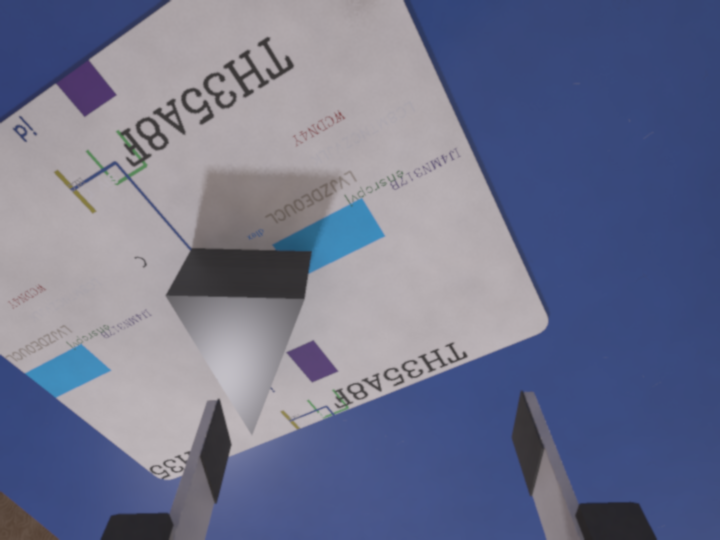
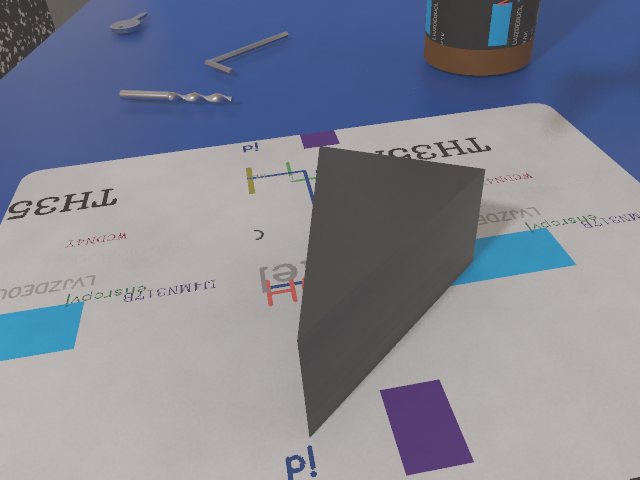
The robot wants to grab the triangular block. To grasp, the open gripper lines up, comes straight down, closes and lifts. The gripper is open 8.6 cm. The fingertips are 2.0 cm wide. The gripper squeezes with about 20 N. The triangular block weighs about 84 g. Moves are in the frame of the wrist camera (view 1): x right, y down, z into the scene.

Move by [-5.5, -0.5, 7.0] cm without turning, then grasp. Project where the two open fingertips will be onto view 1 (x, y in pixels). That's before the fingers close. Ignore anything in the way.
[143, 361] and [339, 355]

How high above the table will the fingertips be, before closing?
4.1 cm

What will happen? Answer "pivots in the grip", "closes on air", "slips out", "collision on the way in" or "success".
closes on air
